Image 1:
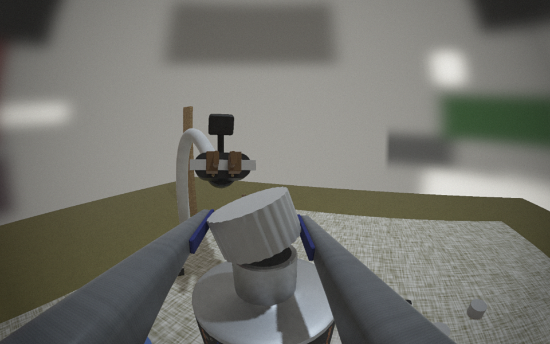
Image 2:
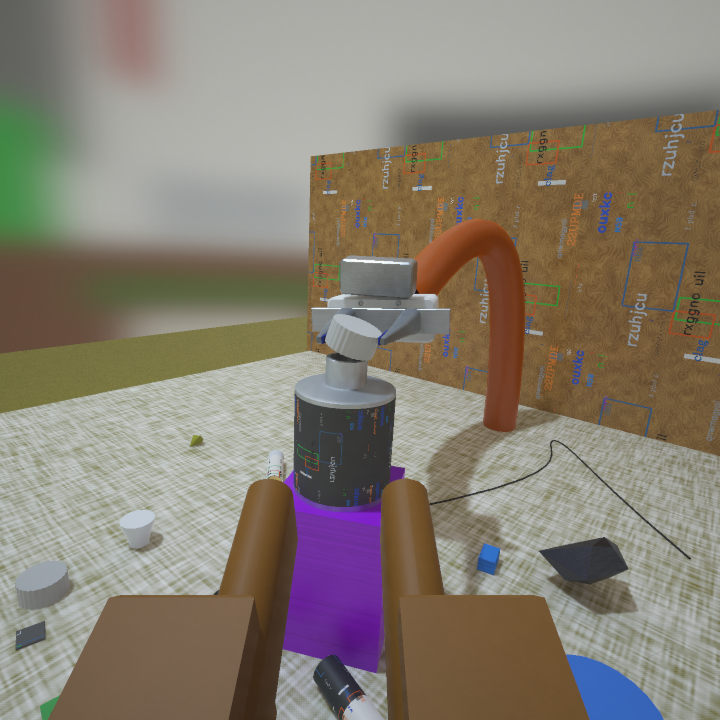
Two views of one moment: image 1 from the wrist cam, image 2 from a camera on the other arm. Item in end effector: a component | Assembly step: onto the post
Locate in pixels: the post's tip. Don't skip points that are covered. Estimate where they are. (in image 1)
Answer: [264, 252]
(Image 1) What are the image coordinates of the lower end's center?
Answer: [261, 240]
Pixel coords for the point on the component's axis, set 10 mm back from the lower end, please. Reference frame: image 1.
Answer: [253, 220]
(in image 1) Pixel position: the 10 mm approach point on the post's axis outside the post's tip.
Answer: [263, 231]
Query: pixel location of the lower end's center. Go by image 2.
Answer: [348, 348]
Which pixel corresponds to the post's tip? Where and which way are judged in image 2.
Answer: [347, 356]
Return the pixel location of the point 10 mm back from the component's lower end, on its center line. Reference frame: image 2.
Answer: [354, 335]
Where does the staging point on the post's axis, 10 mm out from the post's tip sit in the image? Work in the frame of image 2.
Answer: [347, 342]
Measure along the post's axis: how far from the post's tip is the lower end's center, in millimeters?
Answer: 6.2 mm
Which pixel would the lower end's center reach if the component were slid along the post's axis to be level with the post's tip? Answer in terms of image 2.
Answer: [348, 356]
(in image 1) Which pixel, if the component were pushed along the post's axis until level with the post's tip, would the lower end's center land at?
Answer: [262, 252]
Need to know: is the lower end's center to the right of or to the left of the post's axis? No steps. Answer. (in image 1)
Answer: left
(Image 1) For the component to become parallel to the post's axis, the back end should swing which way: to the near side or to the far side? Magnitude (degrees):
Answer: 3° to the near side
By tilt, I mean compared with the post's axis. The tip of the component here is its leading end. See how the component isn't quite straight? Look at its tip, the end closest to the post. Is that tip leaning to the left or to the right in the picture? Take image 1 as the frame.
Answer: Right
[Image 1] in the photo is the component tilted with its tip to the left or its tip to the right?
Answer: right
